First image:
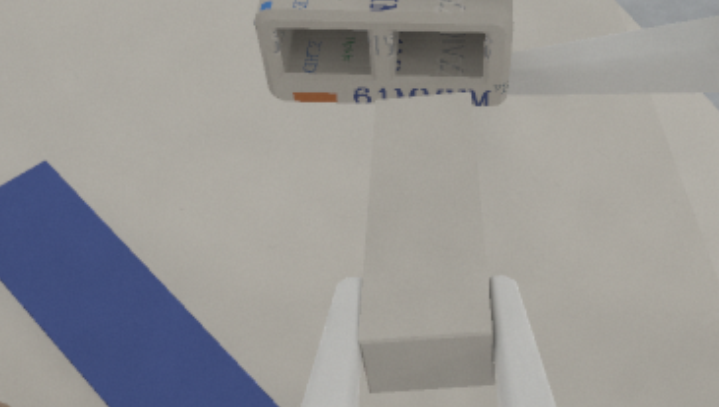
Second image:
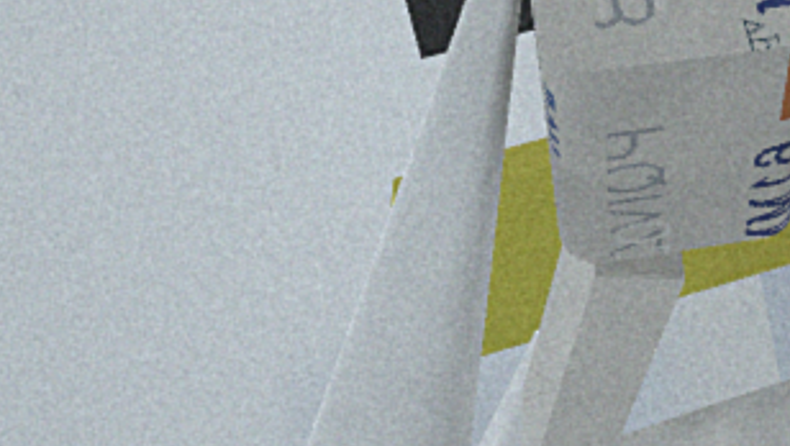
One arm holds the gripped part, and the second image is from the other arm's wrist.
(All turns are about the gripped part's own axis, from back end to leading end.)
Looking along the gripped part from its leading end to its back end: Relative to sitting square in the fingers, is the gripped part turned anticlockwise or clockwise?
Clockwise

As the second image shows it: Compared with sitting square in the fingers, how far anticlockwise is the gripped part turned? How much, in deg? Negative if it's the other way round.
-5

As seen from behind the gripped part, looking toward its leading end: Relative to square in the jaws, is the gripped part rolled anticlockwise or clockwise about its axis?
Anticlockwise

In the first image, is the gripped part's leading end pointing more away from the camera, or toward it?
Away
